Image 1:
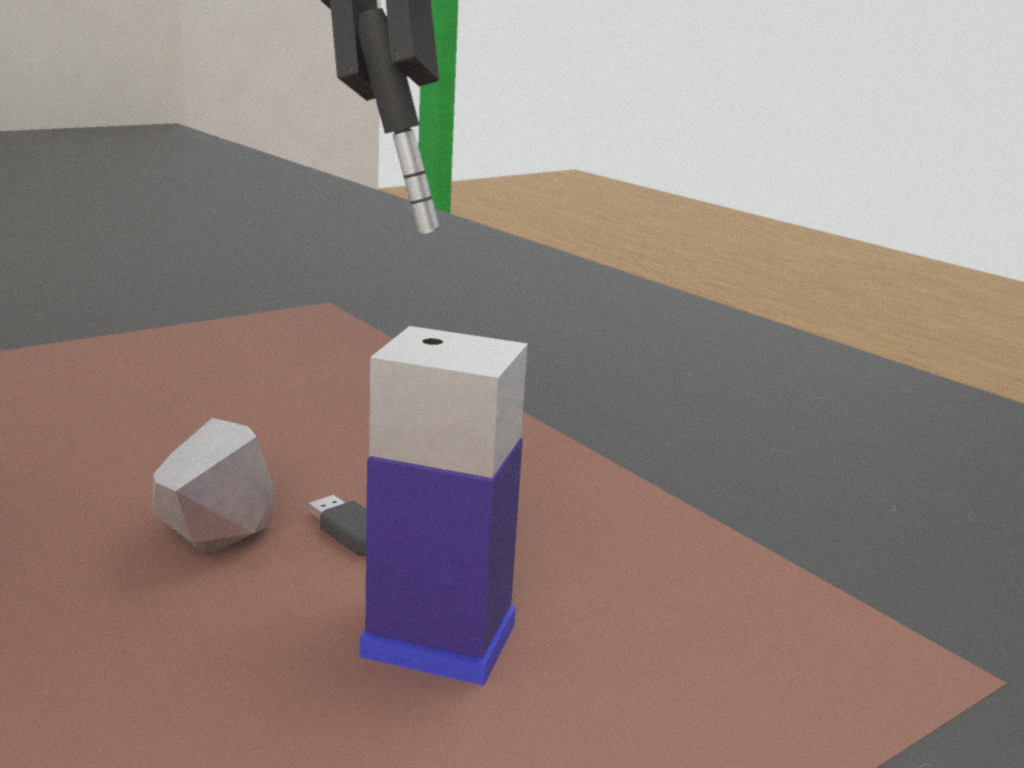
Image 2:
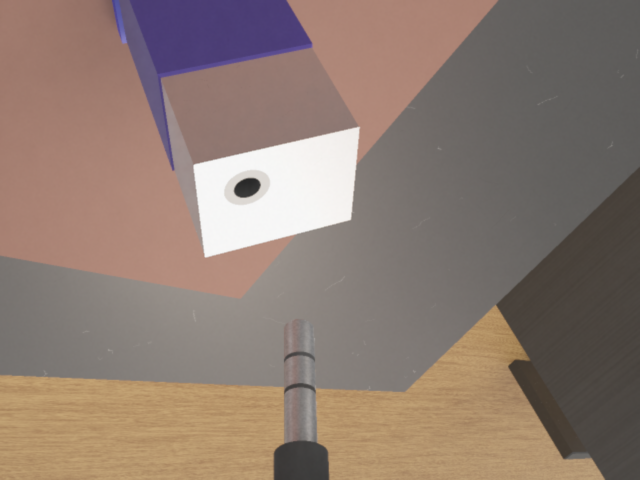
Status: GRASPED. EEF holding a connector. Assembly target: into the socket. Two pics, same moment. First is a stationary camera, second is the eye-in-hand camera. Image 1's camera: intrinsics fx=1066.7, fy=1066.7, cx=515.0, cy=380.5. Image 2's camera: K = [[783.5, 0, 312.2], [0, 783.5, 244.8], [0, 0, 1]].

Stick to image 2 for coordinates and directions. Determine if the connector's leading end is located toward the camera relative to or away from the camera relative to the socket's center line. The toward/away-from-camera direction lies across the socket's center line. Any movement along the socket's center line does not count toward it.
away
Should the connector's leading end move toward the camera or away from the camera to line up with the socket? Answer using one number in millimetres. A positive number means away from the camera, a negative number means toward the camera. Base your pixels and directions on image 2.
-7
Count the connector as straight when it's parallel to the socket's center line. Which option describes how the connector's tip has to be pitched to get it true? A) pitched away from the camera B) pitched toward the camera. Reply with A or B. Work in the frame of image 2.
B
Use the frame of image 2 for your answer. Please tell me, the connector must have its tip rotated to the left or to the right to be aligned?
To the left.
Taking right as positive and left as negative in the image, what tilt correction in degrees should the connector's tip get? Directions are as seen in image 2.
-18°
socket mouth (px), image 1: (432, 341)
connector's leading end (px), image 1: (429, 232)
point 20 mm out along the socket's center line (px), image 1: (434, 279)
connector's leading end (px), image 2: (298, 325)
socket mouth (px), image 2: (247, 187)
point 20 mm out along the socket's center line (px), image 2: (274, 250)
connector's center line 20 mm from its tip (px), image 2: (300, 407)
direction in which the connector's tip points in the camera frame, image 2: [-0.02, -0.74, 0.67]
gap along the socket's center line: 36 mm
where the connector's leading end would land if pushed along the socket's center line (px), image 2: (249, 207)
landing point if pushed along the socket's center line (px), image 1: (425, 348)
